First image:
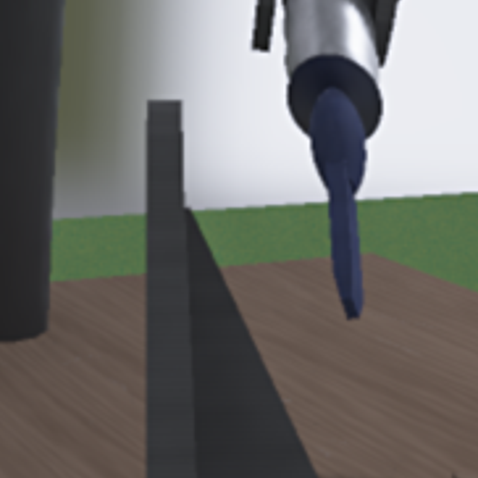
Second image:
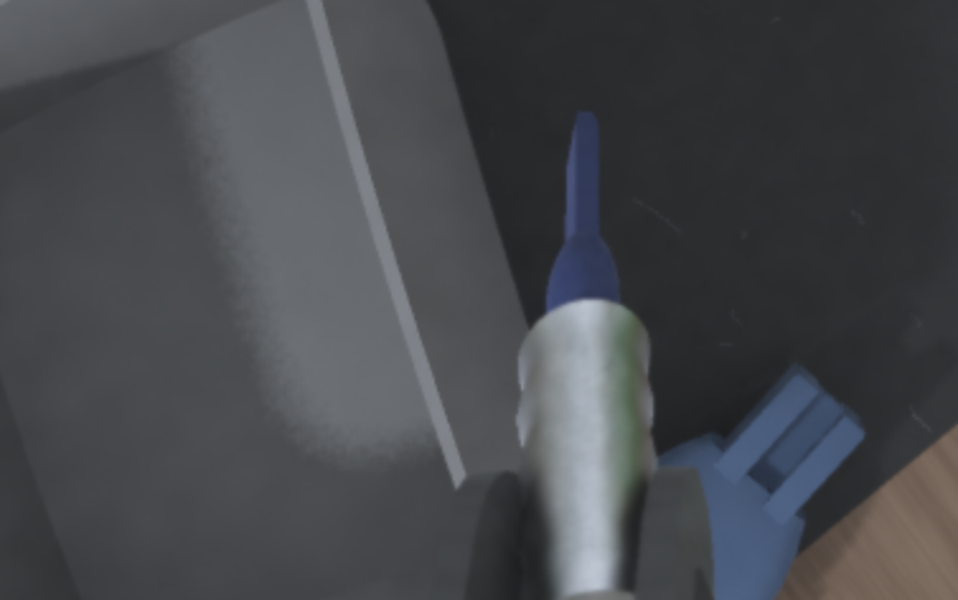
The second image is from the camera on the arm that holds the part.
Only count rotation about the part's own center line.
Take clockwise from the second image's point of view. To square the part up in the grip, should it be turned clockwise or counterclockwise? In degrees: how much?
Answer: 19° counterclockwise
